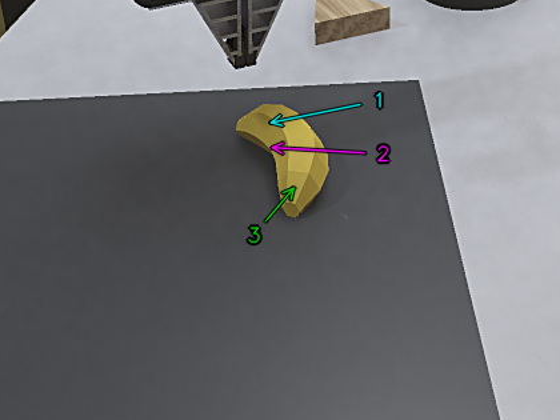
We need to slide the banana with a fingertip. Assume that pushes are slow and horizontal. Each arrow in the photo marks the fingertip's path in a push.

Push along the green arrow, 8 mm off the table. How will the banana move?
It slides, and turns counterclockwise by about 15° (seen from above).
